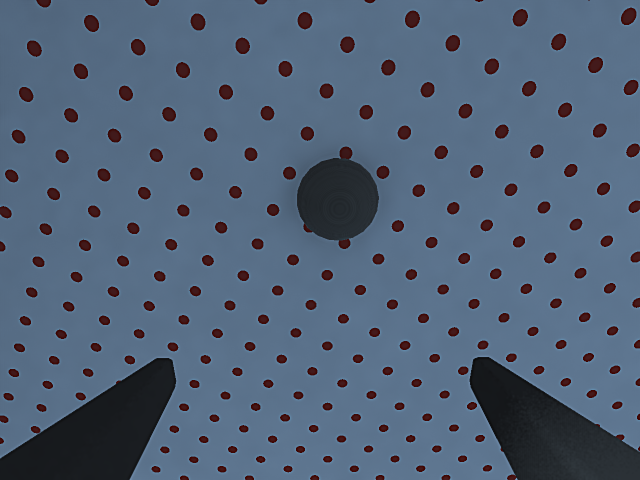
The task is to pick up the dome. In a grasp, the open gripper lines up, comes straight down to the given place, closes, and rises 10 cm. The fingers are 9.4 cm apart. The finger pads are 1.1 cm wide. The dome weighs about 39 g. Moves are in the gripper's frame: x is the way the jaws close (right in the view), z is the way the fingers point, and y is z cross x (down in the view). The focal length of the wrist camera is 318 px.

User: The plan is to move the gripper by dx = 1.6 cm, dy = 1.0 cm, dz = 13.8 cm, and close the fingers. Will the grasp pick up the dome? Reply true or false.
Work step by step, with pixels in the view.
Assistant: Open fingertips: (280, 249) and (407, 248)
Their height above the table: 2.3 cm
Way in: clear.
Between the pads: nothing. They close 0.6 cm to the side of it.
Answer: false

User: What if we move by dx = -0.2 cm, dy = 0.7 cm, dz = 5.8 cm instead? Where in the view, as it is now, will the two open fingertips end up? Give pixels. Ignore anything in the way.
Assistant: (224, 299) and (413, 298)

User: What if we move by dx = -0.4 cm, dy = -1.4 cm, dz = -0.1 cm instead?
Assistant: (150, 335) and (465, 334)
